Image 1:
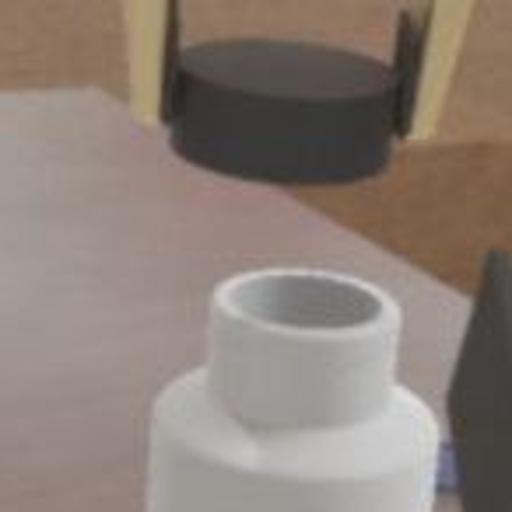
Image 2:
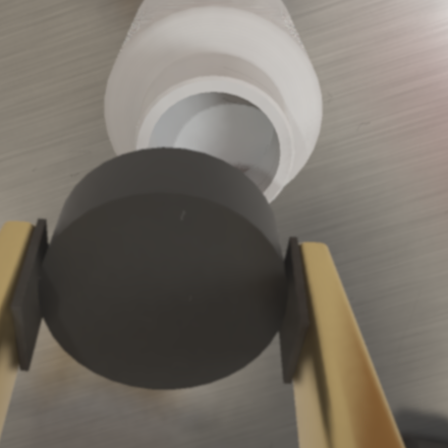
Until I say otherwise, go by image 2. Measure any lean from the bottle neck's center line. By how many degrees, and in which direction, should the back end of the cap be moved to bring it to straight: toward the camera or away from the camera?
2°, toward the camera

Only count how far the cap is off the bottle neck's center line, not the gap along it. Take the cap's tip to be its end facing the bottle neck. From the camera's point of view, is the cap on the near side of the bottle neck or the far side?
The far side.

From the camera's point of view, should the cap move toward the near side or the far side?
Toward the near side.

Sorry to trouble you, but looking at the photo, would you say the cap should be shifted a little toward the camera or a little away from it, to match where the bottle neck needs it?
toward

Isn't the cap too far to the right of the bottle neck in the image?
No

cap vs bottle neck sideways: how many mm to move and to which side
7.6 mm, right

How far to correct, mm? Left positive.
-7.6 mm
